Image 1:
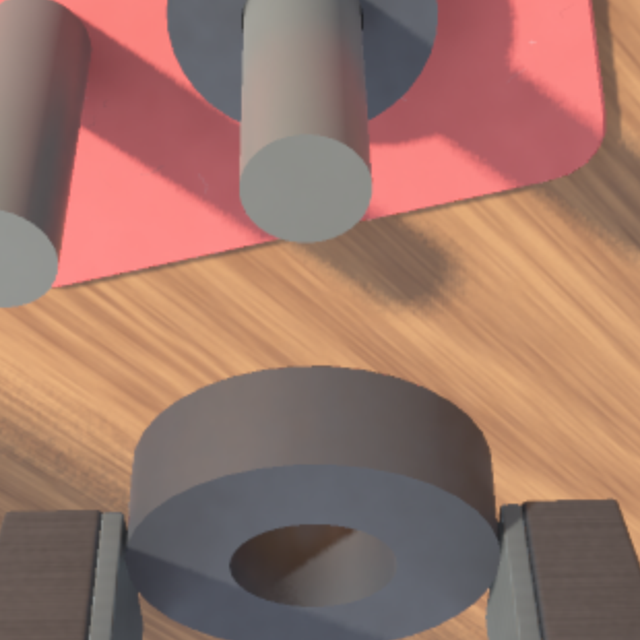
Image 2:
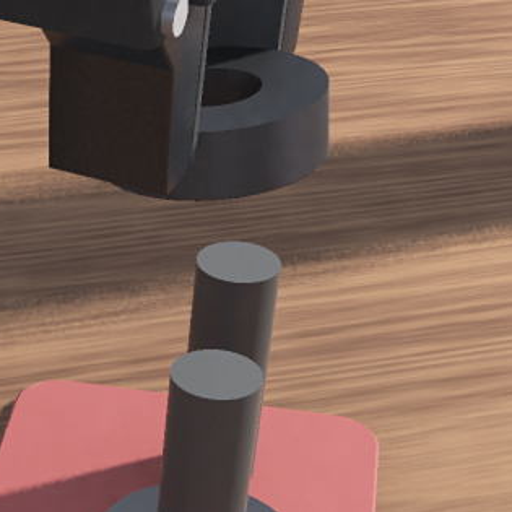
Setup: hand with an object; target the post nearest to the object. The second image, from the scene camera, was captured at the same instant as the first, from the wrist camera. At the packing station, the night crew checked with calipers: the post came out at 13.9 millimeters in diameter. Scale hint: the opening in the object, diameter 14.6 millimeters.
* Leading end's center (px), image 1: (312, 472)
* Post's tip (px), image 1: (305, 190)
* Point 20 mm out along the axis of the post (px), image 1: (308, 321)
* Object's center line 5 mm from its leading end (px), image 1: (313, 520)
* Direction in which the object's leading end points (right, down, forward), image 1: [-0.01, -0.84, 0.54]
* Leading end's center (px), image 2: (210, 154)
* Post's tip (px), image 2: (216, 374)
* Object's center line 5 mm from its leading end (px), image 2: (209, 120)
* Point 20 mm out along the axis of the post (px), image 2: (230, 257)
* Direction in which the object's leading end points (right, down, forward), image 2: [0.12, 0.84, 0.52]
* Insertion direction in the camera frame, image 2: [0.00, 0.81, 0.59]
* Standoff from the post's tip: 35 mm
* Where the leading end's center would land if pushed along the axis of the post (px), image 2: (189, 367)
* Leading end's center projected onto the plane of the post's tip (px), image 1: (307, 223)
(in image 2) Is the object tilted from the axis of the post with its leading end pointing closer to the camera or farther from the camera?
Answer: Closer
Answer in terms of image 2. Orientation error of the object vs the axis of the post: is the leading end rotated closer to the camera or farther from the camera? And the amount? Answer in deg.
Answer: Closer, 3°
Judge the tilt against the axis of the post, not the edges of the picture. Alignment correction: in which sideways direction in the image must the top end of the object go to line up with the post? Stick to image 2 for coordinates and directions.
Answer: Right
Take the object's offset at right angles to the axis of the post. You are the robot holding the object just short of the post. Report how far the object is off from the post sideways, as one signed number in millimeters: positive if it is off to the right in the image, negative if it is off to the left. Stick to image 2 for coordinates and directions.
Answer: -4 mm
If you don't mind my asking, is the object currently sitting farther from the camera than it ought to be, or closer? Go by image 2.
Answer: farther
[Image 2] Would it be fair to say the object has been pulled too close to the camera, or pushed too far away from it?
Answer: pushed
